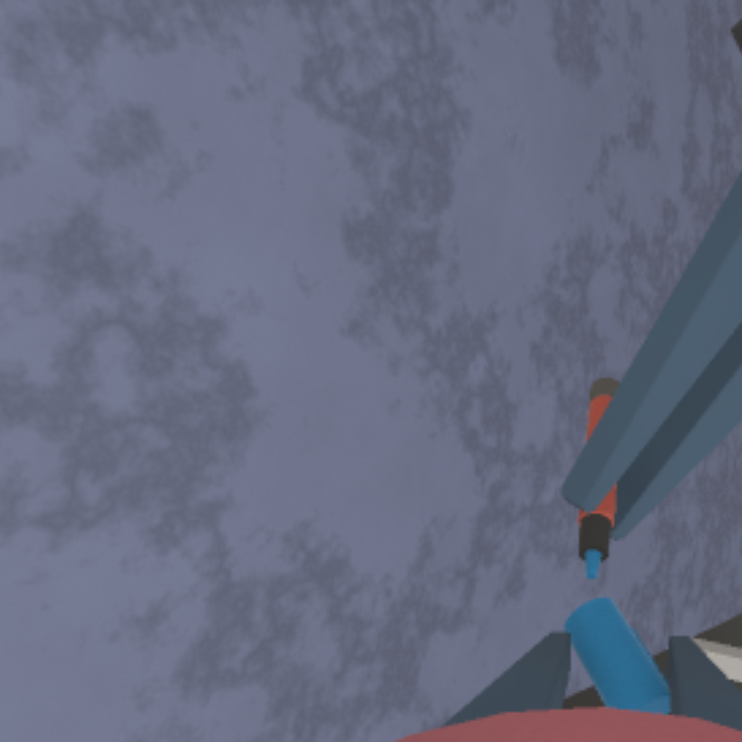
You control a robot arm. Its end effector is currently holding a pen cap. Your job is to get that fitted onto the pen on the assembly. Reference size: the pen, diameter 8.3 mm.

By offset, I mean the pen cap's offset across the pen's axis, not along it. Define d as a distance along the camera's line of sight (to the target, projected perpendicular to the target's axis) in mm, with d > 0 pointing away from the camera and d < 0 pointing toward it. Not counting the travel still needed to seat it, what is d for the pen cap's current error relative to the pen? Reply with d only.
2.0

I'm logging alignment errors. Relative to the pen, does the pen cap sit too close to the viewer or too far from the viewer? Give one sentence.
It sits too far from the viewer.

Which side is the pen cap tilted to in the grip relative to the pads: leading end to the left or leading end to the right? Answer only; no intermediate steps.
Left

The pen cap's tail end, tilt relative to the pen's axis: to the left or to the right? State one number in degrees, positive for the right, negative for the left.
31.4

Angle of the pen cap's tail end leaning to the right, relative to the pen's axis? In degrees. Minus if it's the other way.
31.4
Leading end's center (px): (588, 616)
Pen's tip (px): (591, 576)
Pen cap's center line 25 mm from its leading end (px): (641, 704)
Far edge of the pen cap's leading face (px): (588, 631)
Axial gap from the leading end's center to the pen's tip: 9.6 mm
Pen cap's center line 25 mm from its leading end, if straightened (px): (580, 720)
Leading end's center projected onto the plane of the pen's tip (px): (591, 581)
